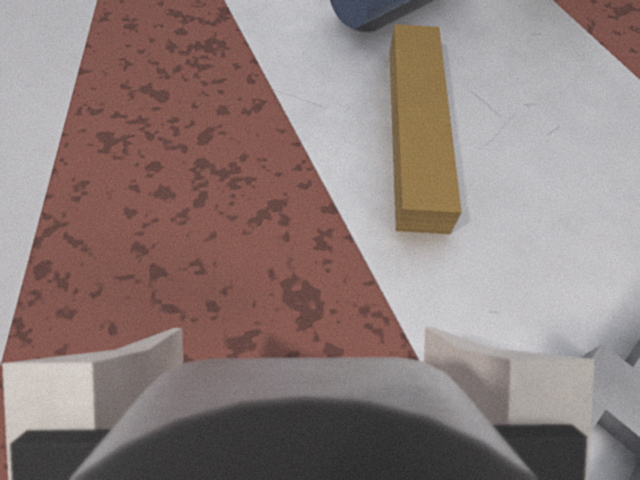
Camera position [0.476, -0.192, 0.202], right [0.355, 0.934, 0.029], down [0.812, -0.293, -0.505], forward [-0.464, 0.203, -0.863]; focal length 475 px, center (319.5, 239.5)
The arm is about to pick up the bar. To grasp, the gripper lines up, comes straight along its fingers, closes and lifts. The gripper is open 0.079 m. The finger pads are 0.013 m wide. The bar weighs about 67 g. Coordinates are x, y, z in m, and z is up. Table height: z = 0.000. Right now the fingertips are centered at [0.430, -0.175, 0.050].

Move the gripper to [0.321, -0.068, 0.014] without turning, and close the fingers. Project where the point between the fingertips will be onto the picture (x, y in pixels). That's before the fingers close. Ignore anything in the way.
[421, 117]

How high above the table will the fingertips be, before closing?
0.014 m

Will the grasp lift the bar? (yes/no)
yes
